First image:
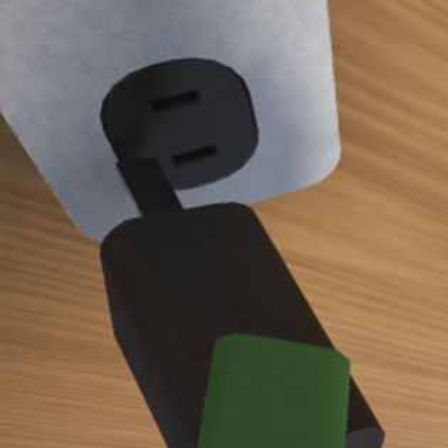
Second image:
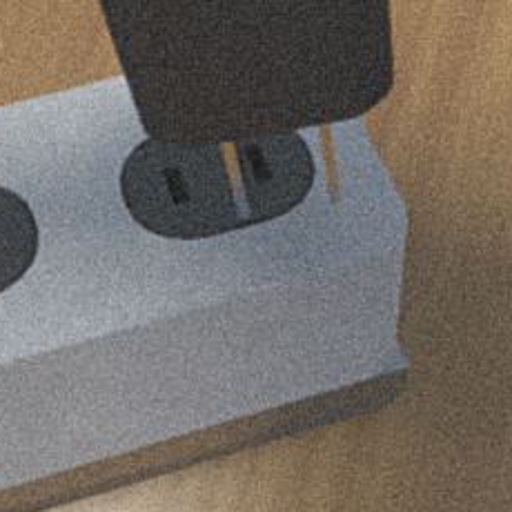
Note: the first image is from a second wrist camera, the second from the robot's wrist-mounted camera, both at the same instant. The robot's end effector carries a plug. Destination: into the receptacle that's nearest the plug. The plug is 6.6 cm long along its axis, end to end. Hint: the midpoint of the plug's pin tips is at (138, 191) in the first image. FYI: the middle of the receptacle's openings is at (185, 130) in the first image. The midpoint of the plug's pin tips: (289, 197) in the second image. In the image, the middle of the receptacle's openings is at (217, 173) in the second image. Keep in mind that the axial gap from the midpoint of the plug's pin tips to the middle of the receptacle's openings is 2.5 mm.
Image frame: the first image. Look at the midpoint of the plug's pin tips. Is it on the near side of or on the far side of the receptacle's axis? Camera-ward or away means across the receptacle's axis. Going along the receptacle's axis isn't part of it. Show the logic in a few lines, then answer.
The first image: tip at (138, 191), receptacle at (185, 130)
The second image: tip at (289, 197), receptacle at (217, 173)
Let g be the gap along the axis, d the offset away from the first image's camera, and s the offset to the right in the first image
s ≈ -10.8 mm
In the first image it looks 6.7 mm out along the axis: 0.75 g + 0.66 d + 0.03 s = 6.7
In the second image it looks 9.7 mm across the axis (right is positive): 0.98 d - 0.18 s = 9.7
Solving: g = 2.4 mm, d = 7.9 mm
Answer: Far side

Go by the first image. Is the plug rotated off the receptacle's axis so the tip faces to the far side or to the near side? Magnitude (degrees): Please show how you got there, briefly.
If it were straight, the plug would be seen about 52° from end-on
It's seen about 46° from end-on
Its tail end leans 52 - 46 = 6° to the near side, so its tip points to the far side
Answer: 6° to the far side

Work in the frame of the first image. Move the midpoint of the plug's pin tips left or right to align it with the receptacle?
Right

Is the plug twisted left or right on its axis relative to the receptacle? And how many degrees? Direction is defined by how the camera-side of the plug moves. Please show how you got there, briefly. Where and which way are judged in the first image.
Across its tip, its midline runs from (118, 194) to (157, 188)
Matched to the receptacle, that would run from (119, 197) to (156, 184)
So it's rolled about 14° right
Answer: 14° right

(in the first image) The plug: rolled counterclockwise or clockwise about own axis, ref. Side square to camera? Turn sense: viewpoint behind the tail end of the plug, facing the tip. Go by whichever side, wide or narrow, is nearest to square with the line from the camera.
Clockwise

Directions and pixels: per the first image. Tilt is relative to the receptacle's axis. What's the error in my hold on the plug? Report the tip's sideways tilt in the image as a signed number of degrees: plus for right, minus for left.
-5°

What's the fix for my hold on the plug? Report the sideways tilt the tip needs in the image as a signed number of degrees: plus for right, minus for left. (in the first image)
5°
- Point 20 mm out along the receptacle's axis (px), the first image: (228, 228)
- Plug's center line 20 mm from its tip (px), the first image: (184, 278)
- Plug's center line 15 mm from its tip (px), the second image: (271, 104)
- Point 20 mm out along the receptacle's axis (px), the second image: (199, 50)
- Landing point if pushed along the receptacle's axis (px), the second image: (290, 210)
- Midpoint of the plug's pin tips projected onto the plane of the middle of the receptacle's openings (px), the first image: (133, 179)

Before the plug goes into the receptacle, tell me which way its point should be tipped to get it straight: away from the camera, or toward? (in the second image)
Away
